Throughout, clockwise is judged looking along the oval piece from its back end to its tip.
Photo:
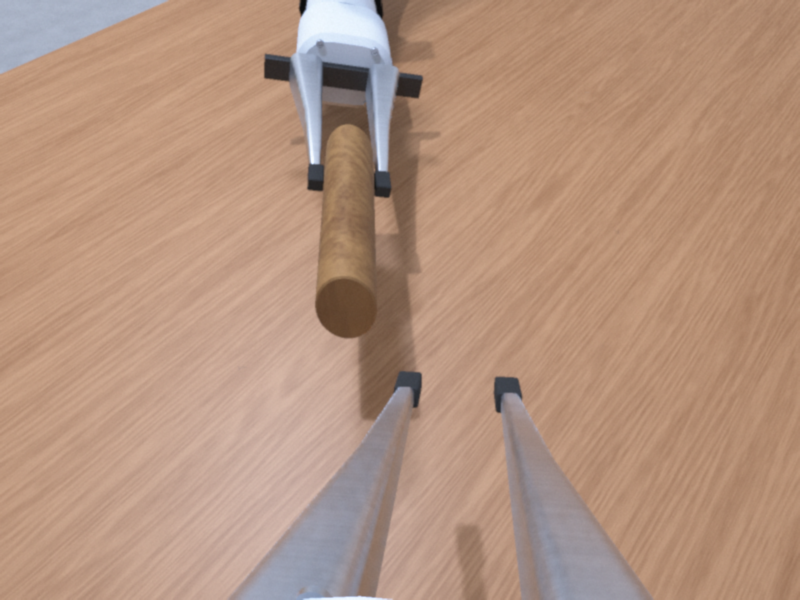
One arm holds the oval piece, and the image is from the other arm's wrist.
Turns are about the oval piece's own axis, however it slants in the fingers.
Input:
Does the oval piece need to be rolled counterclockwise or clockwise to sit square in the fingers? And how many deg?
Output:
11° counterclockwise

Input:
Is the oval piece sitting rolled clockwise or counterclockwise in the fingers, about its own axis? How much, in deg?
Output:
11° clockwise
